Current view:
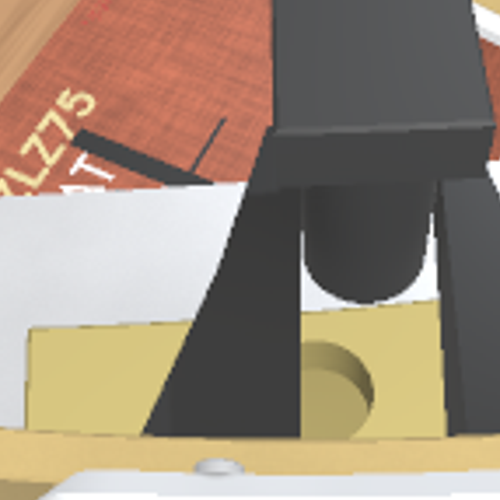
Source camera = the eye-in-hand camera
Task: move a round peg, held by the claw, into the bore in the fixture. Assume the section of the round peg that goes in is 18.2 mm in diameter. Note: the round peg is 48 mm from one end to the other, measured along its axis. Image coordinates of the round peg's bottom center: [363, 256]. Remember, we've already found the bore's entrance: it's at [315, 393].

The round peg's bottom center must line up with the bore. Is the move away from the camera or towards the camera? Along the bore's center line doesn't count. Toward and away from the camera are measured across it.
towards
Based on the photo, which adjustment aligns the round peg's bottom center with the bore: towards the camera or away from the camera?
towards
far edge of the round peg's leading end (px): [365, 216]
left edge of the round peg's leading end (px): [316, 253]
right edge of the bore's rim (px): [373, 396]
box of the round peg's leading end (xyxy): [316, 216, 411, 297]
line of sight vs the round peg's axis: 29.9°
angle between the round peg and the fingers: 90.9°
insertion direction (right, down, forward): [0.00, 0.68, 0.73]
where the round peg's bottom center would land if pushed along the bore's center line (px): [353, 355]
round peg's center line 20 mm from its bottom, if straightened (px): [370, 183]
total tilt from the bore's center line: 1.2°
